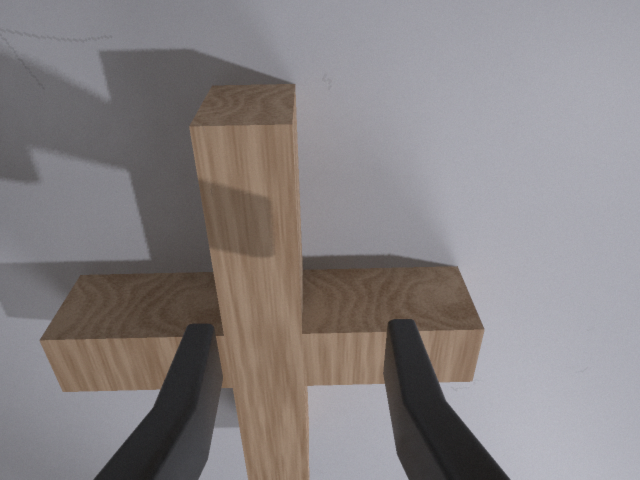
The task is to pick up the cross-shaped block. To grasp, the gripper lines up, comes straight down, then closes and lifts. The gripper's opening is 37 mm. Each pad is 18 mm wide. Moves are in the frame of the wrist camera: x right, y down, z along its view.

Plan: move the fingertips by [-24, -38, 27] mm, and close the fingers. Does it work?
No.
